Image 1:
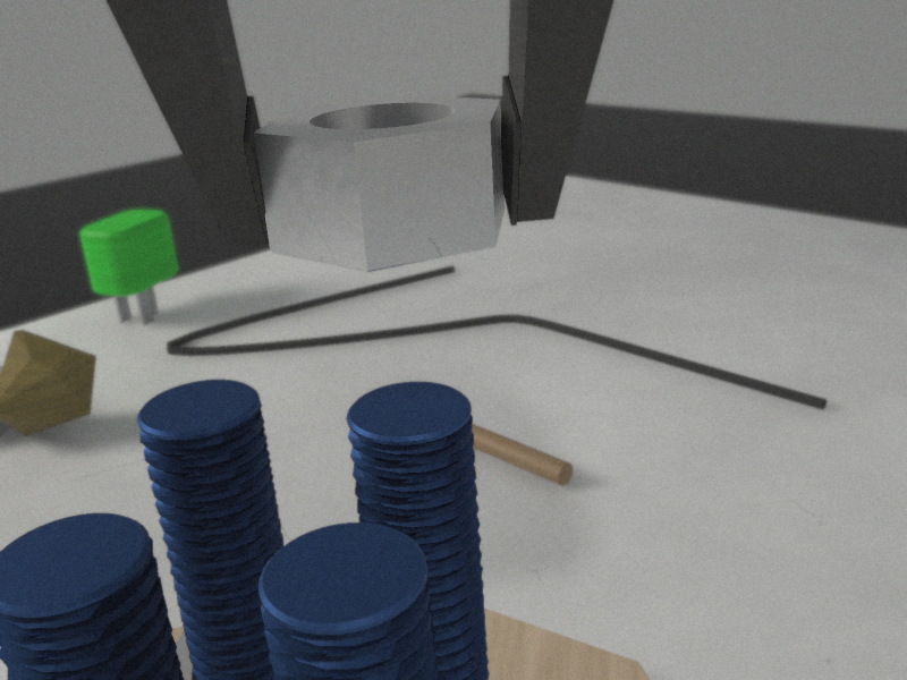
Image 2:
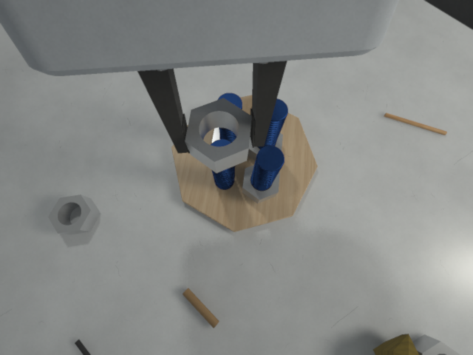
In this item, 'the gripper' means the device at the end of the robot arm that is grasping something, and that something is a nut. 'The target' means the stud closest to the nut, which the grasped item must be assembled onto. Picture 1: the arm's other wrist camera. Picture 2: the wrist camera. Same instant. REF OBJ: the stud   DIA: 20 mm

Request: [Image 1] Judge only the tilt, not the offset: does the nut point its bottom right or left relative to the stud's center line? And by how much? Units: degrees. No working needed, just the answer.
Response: 0°

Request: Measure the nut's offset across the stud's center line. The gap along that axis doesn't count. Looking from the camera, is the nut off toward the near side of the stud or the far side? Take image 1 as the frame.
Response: Far side

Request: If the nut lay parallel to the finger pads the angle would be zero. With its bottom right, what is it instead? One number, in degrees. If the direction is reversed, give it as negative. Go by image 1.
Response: 0

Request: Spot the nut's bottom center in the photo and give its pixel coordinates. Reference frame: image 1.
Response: (393, 231)

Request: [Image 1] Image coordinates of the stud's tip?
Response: (408, 407)

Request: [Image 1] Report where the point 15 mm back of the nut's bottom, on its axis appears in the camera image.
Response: (383, 129)

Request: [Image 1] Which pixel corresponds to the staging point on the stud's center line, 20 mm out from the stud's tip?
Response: (397, 284)

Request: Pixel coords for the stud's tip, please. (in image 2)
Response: (221, 151)

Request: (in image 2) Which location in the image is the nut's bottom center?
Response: (220, 143)

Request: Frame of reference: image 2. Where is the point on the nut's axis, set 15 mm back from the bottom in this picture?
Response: (219, 130)

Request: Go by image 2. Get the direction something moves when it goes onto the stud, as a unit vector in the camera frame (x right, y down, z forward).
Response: [-0.02, 0.30, 0.95]

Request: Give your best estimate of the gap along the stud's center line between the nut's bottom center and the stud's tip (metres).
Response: 0.0262 m

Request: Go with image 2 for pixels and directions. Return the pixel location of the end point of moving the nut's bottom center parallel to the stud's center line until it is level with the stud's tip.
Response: (222, 160)

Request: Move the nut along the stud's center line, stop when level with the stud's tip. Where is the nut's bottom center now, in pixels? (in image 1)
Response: (407, 388)
